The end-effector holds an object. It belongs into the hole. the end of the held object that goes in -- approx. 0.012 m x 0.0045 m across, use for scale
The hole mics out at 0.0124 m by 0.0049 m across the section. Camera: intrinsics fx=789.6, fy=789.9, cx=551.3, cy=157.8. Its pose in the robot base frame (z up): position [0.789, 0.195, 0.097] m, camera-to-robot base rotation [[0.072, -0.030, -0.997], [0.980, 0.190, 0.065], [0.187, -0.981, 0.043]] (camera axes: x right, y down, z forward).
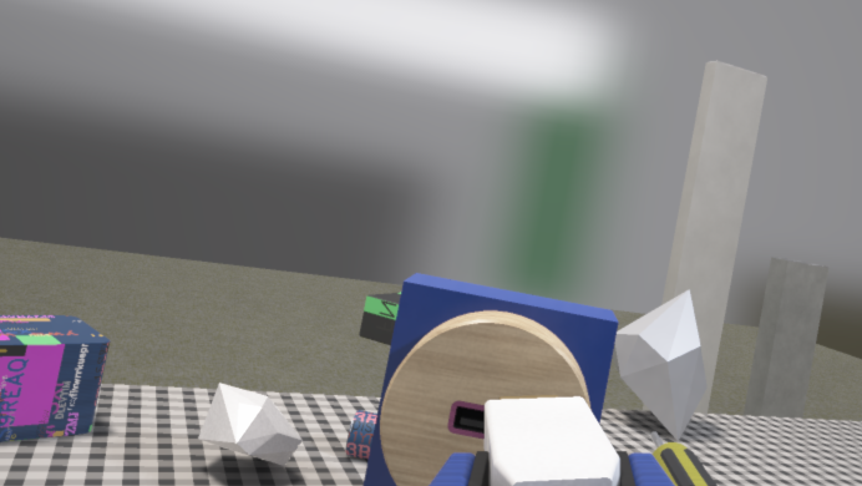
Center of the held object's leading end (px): (528, 406)
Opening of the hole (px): (482, 421)
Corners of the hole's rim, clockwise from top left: (456, 405), (511, 416), (507, 438), (452, 427)
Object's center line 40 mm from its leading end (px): (554, 481)
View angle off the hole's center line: 17°
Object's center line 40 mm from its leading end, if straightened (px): (522, 478)
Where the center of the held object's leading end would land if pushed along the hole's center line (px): (529, 388)
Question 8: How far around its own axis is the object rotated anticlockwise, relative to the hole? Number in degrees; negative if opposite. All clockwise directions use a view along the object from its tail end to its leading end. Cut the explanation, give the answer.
+11
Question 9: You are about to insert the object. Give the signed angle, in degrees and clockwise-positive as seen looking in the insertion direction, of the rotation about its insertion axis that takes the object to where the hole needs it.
+11°
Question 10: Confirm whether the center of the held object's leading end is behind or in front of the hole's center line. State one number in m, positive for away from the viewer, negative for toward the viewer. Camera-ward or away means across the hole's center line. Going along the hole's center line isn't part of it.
-0.0092
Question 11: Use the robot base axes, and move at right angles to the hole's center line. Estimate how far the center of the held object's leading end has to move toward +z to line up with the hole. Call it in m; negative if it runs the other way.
-0.0093
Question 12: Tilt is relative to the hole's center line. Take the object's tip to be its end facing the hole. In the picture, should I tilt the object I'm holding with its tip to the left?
No
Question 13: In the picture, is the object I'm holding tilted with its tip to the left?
Yes
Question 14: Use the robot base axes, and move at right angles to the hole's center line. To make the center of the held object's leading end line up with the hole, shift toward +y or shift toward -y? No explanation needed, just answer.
-y
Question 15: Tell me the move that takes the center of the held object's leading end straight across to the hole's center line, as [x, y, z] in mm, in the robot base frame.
[-0.6, -9.0, -9.3]
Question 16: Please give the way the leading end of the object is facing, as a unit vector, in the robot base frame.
[-1.00, -0.05, -0.01]
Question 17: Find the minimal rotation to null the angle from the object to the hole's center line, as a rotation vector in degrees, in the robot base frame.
[0, 0, -7]
